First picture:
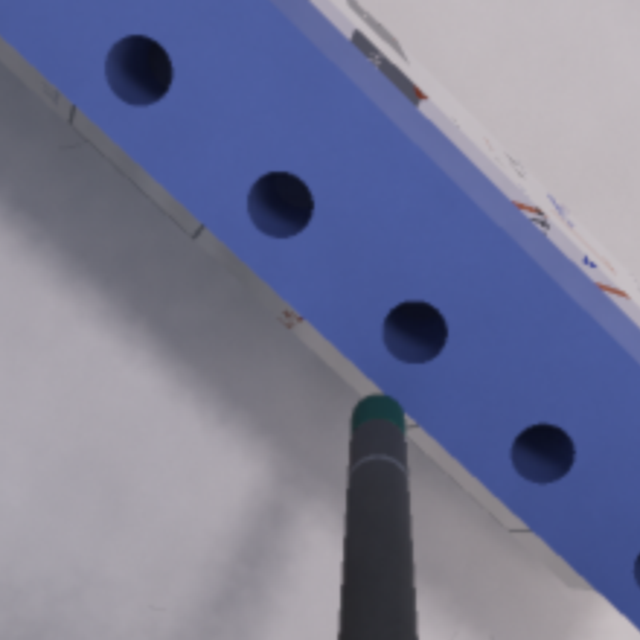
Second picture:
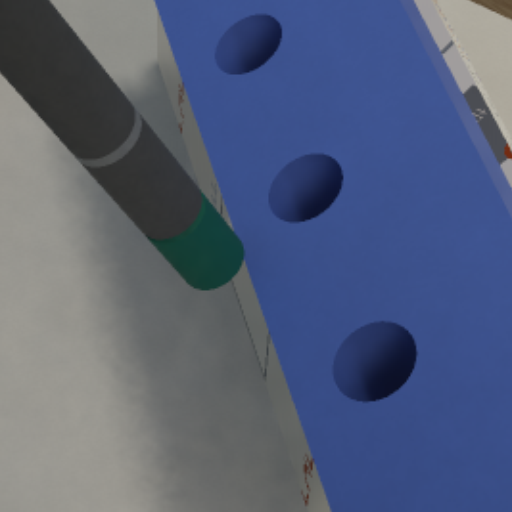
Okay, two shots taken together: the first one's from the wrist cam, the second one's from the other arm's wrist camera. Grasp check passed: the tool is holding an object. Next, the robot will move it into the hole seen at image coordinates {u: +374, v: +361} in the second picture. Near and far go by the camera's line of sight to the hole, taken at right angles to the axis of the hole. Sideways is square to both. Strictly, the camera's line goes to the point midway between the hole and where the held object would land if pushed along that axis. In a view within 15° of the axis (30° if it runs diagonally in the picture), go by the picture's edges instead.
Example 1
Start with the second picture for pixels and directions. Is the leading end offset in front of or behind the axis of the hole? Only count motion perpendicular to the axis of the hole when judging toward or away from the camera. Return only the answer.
Behind
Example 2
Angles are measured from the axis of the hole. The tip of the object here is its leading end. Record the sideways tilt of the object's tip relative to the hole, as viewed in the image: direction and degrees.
Left, 2°
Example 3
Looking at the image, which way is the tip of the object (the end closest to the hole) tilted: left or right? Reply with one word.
left
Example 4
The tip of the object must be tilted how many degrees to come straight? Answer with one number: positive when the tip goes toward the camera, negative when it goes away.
+4°
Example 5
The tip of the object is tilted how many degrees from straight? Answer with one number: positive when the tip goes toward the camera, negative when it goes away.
-4°
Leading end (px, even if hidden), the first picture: (378, 417)
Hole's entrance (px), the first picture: (542, 454)
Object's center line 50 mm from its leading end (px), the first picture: (378, 545)
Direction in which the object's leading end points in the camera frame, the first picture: [0.00, -0.33, 0.95]
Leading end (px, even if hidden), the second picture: (216, 264)
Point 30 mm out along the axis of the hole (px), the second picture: (255, 223)
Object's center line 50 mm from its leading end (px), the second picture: (8, 17)
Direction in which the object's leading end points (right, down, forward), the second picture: [0.41, 0.48, 0.78]
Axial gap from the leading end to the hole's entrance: 1.5 mm
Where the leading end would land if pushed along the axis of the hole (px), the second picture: (221, 270)
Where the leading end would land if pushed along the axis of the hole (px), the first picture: (378, 414)
